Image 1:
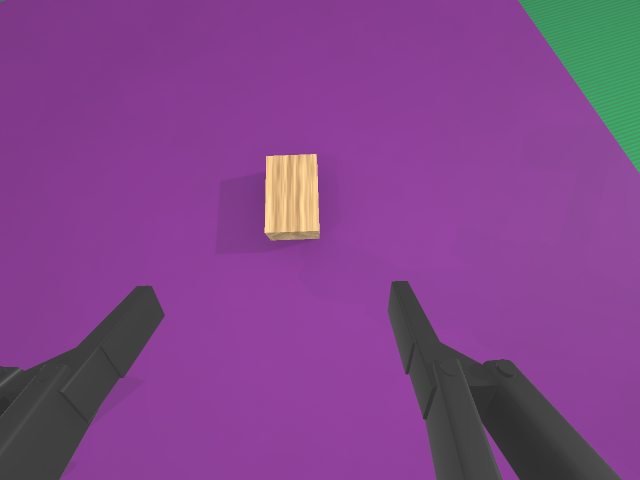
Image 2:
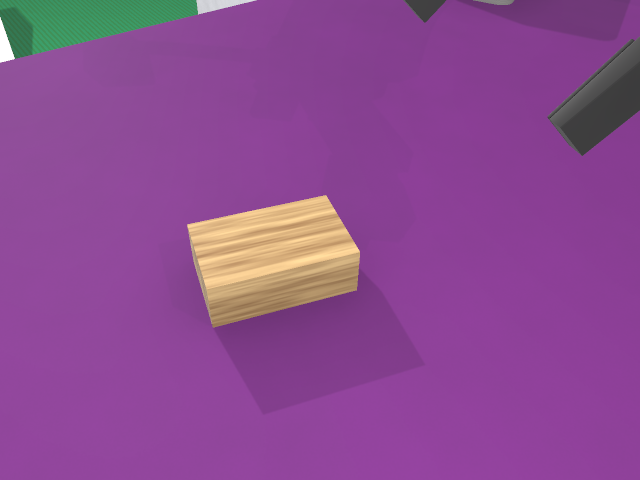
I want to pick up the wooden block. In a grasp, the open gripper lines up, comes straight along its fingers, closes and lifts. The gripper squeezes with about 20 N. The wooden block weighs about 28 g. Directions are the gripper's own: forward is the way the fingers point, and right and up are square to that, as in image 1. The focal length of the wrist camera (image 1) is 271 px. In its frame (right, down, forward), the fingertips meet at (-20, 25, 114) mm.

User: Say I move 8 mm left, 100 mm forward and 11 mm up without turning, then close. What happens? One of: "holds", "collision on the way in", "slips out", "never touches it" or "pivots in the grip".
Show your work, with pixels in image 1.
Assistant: Open fingertips: (215, 192) and (349, 188)
Their height above the table: 20 mm
Way in: clear.
The fingers overlap it by 10 mm from their tips.
Width at the pads: 37 mm
Once gripped, the pads press on it head-on.
Weight: about 28 g
Center of mass: (293, 197)
The pads can hold that.
Answer: holds
